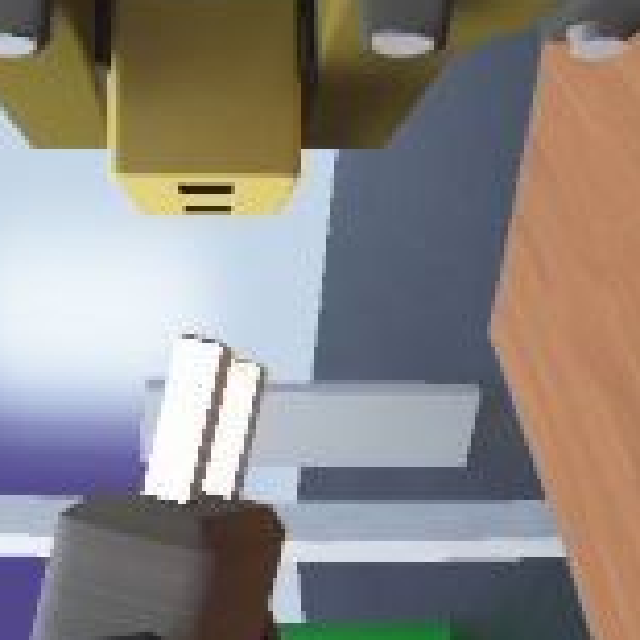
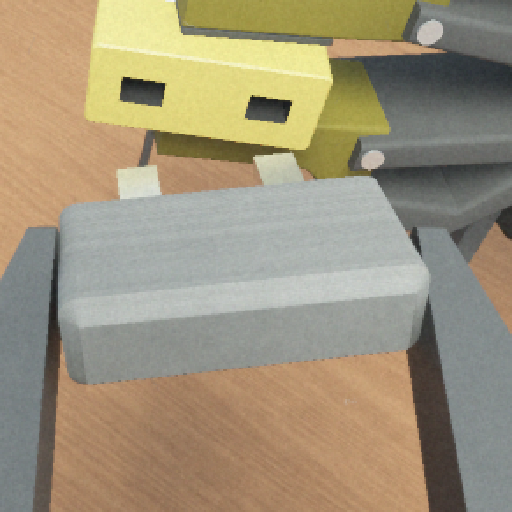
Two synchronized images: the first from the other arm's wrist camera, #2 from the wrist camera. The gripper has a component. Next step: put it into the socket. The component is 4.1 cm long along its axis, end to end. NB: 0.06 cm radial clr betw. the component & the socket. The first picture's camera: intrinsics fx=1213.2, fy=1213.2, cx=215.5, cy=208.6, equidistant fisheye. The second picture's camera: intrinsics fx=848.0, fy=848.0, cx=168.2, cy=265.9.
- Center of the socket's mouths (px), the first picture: [206, 200]
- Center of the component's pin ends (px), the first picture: [229, 351]
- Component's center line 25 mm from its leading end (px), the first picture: [174, 594]
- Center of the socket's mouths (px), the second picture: [205, 101]
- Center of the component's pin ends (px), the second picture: [204, 170]
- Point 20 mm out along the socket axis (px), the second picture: [207, 180]
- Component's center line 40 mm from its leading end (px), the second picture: [247, 332]
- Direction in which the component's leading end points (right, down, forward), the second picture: [-0.10, -0.59, 0.80]
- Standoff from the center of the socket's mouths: 15.2 mm
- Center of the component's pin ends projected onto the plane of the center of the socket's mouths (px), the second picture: [203, 111]
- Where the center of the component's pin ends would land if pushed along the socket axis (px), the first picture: [229, 200]
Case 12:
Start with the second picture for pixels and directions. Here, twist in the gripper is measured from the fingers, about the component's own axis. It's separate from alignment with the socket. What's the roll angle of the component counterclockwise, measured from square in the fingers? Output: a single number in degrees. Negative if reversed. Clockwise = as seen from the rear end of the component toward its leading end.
3
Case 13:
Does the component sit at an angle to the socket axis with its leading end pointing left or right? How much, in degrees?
Left, 7°
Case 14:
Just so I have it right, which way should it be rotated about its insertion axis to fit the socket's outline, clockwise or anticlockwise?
Clockwise
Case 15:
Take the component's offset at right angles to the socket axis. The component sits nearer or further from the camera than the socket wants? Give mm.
Further, 2.2 mm.
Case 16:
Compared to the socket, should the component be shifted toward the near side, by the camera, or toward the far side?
Toward the near side, 2.2 mm.
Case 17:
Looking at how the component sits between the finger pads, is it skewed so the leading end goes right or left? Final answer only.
Left
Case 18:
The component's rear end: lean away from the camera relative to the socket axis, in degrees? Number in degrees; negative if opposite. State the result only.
-12
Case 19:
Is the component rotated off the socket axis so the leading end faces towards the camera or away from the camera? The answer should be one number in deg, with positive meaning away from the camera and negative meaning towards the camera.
12
